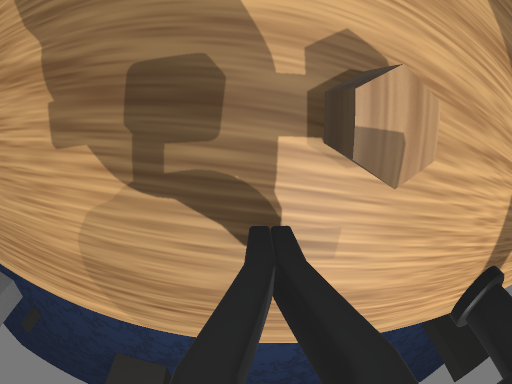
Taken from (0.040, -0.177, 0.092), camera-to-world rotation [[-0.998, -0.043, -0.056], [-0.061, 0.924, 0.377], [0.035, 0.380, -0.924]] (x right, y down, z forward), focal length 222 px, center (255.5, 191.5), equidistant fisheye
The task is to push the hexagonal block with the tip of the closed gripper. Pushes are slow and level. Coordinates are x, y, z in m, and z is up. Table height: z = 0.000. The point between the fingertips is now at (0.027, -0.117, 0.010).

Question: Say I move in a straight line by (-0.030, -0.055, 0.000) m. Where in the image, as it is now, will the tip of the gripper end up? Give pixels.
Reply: (354, 131)

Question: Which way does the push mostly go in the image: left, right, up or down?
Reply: up

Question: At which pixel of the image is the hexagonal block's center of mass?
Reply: (380, 123)

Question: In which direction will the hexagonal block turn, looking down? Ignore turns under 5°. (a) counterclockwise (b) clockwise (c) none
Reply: b
